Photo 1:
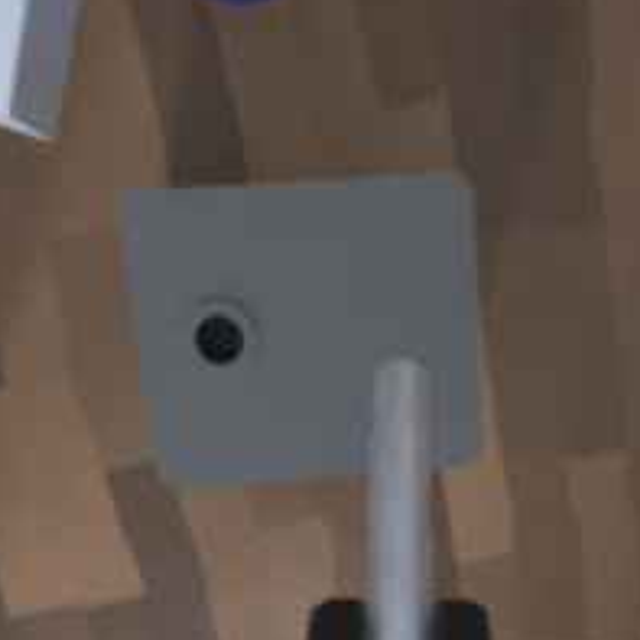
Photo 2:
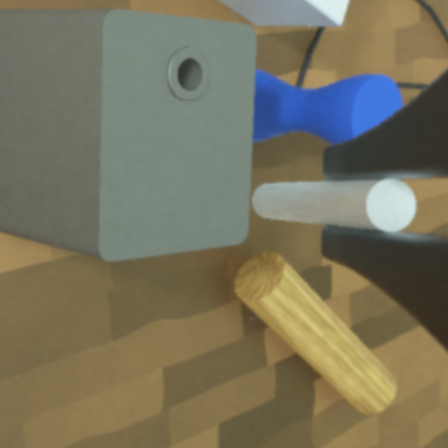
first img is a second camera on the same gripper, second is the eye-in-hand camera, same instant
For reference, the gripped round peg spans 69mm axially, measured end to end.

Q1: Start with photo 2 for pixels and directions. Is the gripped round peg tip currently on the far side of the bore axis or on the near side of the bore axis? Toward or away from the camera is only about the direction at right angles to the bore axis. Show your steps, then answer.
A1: Tip at (269, 200), bore at (190, 74)
Gap along the axis ≈ 32.1 mm
Pushed straight in, it lands at (168, 183)
Its miss has a component of 10.1 px to the near side
Scale that way ≈ 3.36 px/mm
Offset = 10.1 / 3.36 = 3.0 mm
=> near side
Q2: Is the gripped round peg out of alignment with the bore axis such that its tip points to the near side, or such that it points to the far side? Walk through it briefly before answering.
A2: If it were straight, the gripped round peg would be seen about 47° from end-on
It's seen about 14° from end-on
Its rear end leans 47 - 14 = 33° to the near side, so its tip points to the far side
=> far side
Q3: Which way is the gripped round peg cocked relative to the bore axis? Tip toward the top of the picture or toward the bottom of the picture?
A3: down
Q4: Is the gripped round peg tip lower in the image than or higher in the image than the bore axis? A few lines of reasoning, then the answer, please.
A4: Tip at (269, 200), bore at (190, 74)
Gap along the axis ≈ 32.1 mm
Pushed straight in, it lands at (168, 183)
Its miss has a component of 110.6 px toward the bottom of the picture
Scale that way ≈ 4.35 px/mm
Offset = 110.6 / 4.35 = 25.4 mm
=> lower
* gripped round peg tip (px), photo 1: (400, 382)
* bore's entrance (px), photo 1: (219, 340)
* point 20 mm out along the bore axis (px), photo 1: (211, 348)
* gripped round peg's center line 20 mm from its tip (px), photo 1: (399, 487)
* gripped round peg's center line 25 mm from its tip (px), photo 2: (302, 202)
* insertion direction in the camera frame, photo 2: [-0.77, -0.13, 0.62]
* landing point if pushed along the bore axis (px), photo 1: (379, 363)
